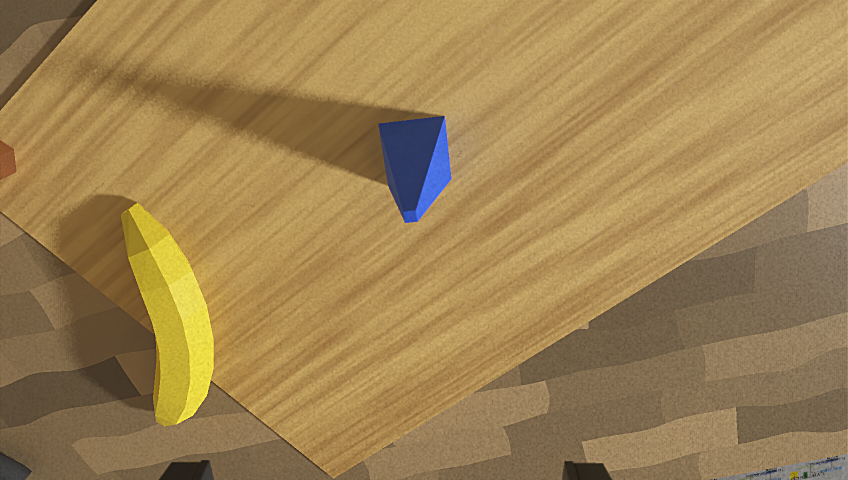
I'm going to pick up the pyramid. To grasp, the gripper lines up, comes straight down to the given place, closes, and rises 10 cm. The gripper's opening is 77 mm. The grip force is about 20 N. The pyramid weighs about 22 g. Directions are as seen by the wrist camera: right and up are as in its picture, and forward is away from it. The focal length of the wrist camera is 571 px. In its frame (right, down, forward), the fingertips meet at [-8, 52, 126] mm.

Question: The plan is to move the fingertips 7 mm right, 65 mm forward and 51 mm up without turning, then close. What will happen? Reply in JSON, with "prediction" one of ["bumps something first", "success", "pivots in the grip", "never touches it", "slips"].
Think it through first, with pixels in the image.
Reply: Open fingertips: [306, 241] and [535, 241]
Their height above the table: 78 mm
Way in: clear.
Between the pads: nothing. They close 6 mm short of it.
Answer: {"prediction": "never touches it"}

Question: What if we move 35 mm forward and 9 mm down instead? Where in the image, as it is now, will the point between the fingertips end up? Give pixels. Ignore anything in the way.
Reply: [395, 454]

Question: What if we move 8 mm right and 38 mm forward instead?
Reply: [422, 420]

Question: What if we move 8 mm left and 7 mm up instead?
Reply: [350, 441]
